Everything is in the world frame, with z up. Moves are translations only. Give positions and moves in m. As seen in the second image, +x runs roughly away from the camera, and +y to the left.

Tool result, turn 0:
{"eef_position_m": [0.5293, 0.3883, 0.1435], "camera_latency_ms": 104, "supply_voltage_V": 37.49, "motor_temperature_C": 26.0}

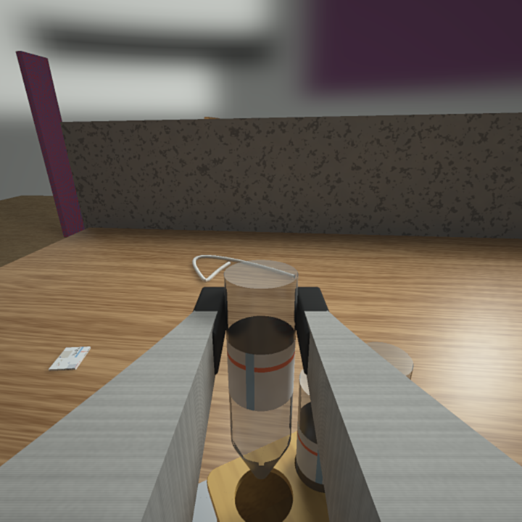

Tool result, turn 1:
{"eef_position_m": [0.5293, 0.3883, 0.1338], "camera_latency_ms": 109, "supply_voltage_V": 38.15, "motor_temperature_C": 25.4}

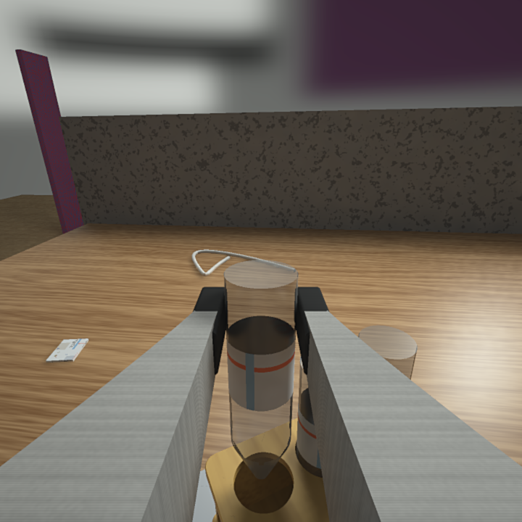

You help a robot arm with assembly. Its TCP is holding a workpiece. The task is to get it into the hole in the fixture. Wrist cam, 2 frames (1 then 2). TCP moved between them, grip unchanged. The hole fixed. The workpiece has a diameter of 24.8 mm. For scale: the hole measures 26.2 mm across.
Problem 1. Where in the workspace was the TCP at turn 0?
[0.5293, 0.3883, 0.1435]
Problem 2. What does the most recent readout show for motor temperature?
25.4 C
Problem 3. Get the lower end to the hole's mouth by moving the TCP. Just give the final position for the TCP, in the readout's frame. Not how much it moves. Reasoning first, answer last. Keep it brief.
Now at [0.5293, 0.3883, 0.1338]
Move by [-0.0019, -0.0014, -0.0019]
x: 0.5293 - 0.0019 = 0.5274
y: 0.3883 - 0.0014 = 0.3869
z: 0.1338 - 0.0019 = 0.1319
Answer: [0.5274, 0.3869, 0.1319]
